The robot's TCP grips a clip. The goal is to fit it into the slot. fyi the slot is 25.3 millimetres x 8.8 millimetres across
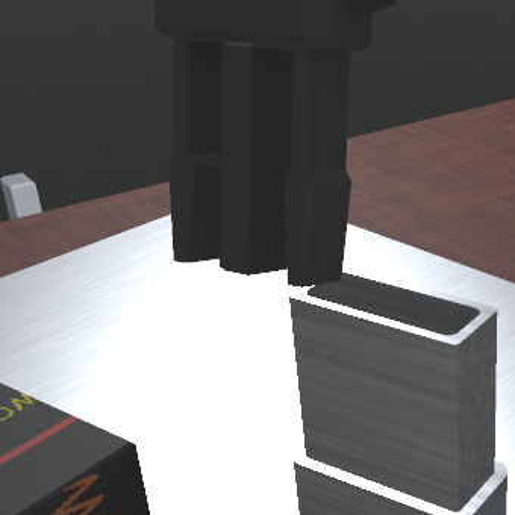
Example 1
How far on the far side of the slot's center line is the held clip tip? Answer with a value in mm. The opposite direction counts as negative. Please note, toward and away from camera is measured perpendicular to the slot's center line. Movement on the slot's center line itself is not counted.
-8.1

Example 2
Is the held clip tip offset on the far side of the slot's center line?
No

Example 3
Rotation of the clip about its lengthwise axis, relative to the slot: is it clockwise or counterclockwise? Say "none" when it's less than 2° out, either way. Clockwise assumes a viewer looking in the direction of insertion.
Clockwise

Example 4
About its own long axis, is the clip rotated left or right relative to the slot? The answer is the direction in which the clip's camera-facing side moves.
Left

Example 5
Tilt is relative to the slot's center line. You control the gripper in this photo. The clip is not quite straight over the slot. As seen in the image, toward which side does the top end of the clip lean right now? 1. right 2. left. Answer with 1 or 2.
1

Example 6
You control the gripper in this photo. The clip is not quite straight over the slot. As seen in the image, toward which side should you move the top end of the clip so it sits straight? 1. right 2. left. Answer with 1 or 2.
2

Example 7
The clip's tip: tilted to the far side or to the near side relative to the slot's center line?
Near side

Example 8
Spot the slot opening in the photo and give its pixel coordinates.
[391, 302]

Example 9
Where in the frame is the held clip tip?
[256, 270]

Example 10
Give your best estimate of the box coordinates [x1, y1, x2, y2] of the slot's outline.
[301, 270, 484, 337]

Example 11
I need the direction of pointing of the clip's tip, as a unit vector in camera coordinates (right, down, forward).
[-0.08, 0.96, 0.26]

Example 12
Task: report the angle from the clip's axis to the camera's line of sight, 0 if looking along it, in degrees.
79°

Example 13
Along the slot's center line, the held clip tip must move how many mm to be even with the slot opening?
10.4 mm

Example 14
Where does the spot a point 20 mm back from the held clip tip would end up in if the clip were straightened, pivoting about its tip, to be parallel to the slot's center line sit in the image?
[237, 117]

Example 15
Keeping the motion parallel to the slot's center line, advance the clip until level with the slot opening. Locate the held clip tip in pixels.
[264, 340]

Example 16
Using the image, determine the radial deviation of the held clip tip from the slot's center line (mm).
19.5 mm
